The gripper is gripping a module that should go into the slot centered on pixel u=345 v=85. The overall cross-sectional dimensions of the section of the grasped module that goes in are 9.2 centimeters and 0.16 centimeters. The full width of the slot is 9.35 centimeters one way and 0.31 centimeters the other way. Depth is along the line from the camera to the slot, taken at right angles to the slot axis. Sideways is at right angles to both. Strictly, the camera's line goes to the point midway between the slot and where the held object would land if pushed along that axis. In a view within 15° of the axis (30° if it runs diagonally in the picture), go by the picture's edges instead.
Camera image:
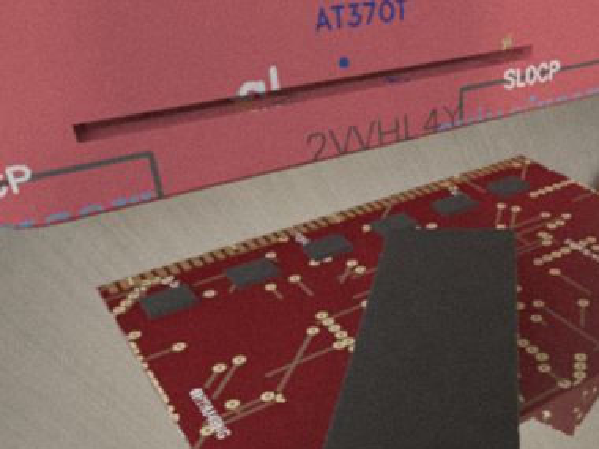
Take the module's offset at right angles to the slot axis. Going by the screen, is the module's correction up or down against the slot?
The correction is up on the screen.

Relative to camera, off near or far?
Far

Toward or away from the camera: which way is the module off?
Away from the camera
